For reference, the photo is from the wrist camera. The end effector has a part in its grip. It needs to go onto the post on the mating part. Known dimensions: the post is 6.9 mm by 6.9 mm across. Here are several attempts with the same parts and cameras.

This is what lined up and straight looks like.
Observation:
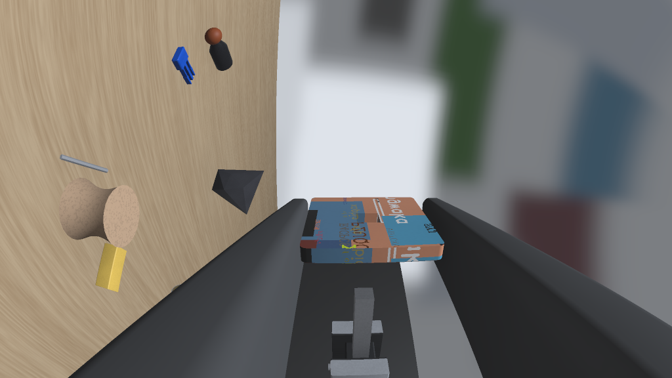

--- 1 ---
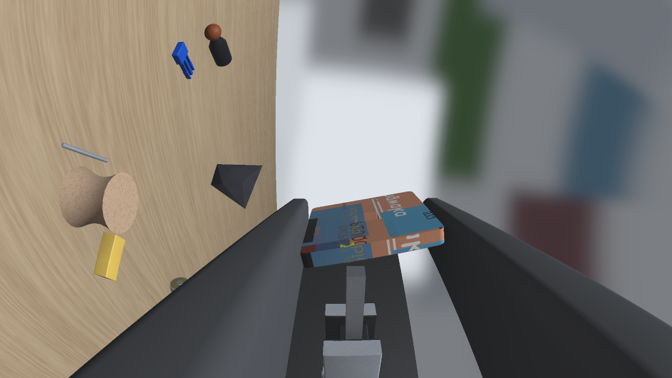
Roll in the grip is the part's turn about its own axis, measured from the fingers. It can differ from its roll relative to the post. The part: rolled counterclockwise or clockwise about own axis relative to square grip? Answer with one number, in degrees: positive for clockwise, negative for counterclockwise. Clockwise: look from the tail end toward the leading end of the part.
0
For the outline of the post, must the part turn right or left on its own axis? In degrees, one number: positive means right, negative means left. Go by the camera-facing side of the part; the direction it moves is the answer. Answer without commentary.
0
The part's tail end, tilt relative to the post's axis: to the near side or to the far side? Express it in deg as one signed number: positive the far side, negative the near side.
+3

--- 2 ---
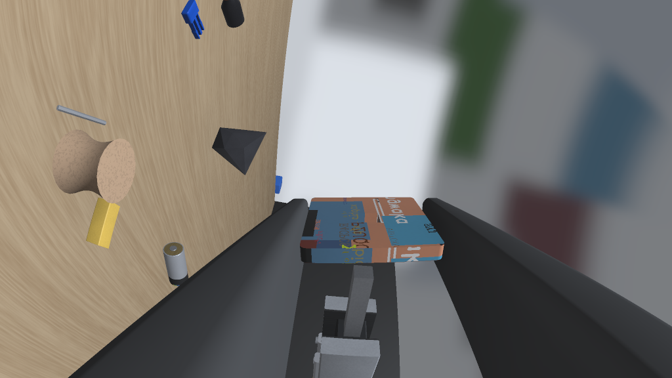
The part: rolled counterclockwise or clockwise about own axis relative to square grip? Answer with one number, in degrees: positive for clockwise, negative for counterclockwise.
0
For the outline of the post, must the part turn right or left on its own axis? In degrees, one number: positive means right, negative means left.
-1
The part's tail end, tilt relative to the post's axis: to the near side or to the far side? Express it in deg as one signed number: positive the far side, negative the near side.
+5

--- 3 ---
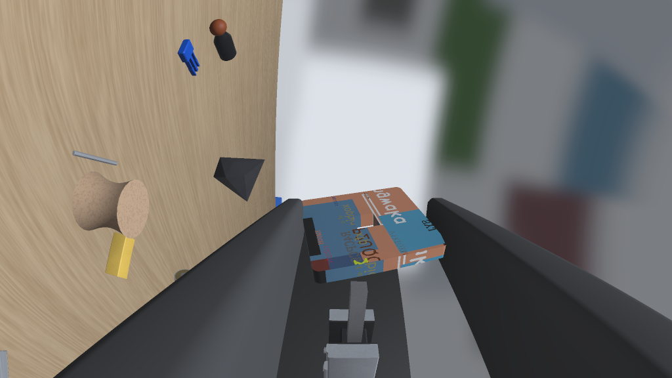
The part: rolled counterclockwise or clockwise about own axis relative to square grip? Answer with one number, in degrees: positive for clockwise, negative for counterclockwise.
-12
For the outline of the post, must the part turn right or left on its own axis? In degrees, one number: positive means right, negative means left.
-12
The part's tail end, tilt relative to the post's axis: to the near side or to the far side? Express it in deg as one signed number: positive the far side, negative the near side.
-6

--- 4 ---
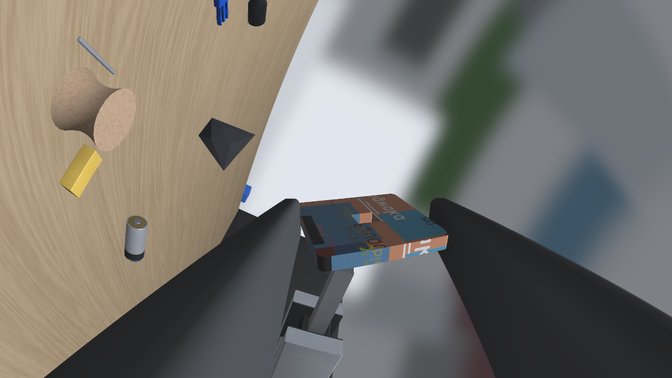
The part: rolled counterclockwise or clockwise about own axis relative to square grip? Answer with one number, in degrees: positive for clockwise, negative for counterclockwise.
-16
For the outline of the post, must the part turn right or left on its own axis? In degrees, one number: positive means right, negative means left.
-16

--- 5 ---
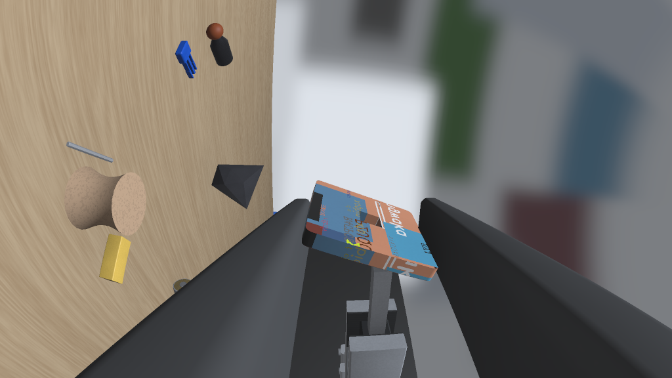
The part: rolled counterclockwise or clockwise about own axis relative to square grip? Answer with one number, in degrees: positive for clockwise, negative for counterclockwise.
0
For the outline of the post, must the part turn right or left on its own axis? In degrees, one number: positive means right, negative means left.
+1
